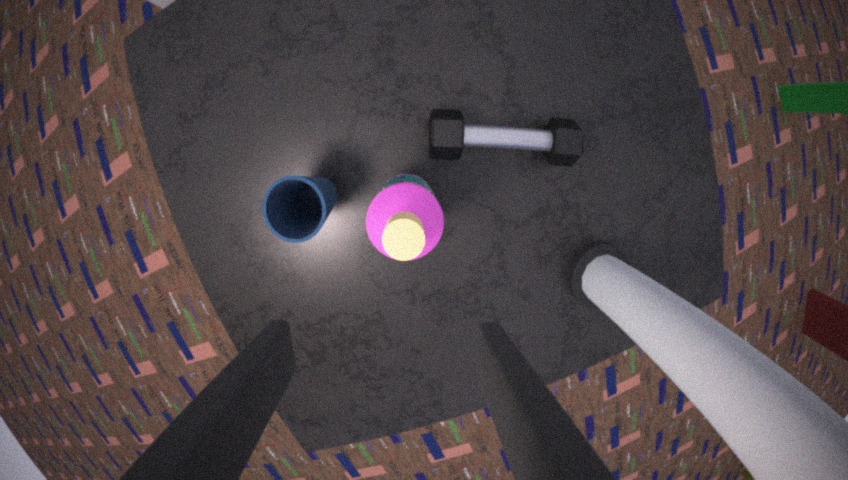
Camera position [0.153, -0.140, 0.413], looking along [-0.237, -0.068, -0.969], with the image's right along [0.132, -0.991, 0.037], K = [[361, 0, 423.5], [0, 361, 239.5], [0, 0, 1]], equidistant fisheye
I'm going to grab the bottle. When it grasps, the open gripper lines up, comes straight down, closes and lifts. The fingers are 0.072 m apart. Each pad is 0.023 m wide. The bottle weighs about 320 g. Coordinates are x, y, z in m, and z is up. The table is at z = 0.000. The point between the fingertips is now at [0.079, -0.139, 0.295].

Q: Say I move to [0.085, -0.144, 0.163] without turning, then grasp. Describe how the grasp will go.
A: It's held firmly, and lifts cleanly.

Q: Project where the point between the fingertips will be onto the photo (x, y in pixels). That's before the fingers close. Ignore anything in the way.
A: [403, 247]

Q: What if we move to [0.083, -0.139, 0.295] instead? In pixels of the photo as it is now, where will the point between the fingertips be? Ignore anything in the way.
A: [384, 342]

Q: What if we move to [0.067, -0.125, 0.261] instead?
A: [355, 331]

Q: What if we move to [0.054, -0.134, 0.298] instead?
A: [365, 404]

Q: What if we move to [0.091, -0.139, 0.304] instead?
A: [384, 334]
